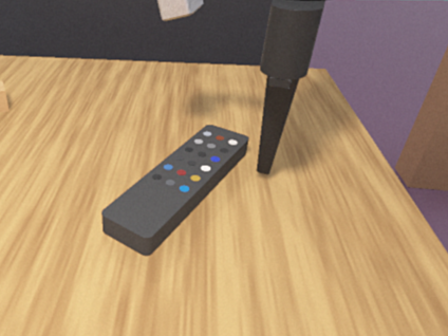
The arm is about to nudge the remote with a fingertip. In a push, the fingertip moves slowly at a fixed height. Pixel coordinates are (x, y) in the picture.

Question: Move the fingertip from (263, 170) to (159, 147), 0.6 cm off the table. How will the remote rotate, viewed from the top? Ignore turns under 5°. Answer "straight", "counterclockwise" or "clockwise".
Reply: counterclockwise
